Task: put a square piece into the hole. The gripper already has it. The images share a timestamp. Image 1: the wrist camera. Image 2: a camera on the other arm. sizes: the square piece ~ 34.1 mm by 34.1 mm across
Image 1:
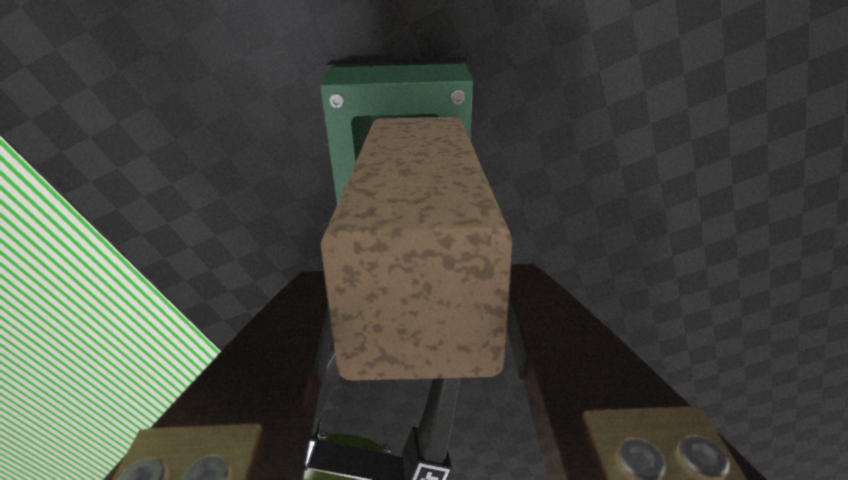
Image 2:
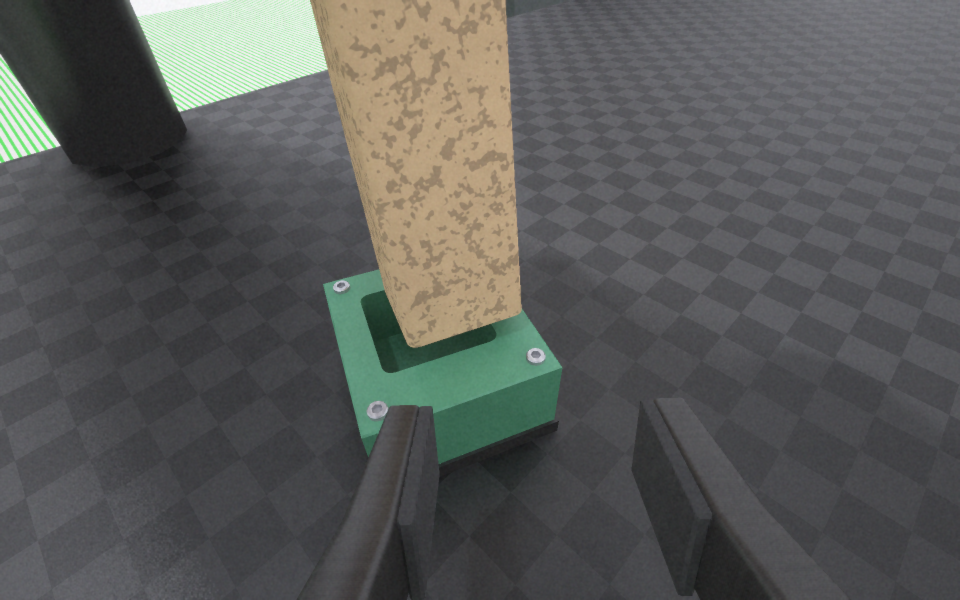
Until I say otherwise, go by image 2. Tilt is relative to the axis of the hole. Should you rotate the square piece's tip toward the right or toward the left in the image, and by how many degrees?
Toward the left, 3°
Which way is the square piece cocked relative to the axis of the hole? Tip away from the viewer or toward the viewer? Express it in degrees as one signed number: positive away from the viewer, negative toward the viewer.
-8
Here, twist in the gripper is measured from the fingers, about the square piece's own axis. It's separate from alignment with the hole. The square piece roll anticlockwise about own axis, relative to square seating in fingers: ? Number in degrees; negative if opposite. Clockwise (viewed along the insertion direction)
0
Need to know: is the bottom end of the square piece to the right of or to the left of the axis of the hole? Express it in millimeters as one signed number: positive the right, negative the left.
7.8
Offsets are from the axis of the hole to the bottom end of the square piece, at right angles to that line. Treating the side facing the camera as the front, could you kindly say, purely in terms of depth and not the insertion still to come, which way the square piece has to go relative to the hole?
Toward the front
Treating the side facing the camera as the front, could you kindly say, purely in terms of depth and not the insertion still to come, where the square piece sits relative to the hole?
Behind it
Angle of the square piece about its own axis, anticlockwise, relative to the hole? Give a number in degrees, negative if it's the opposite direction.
0
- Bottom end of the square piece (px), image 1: (418, 162)
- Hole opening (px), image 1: (398, 157)
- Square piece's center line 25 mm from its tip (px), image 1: (418, 182)
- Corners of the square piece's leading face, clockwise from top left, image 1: (371, 118), (462, 116), (461, 201), (377, 203)
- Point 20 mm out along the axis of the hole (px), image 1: (397, 179)
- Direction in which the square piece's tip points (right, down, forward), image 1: [-0.01, -0.43, 0.90]
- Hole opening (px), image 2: (425, 316)
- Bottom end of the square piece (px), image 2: (449, 298)
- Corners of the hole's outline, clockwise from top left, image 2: (358, 297), (458, 269), (499, 338), (384, 375)
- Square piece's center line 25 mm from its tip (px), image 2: (437, 224)
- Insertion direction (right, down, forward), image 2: [0.02, 0.73, 0.69]
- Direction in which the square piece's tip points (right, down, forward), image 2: [0.09, 0.81, 0.58]
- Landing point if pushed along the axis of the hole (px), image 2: (450, 310)
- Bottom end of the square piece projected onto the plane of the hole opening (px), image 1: (418, 157)
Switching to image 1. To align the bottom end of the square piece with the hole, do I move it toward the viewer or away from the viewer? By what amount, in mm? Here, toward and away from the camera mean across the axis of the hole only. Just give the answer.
0.0 mm
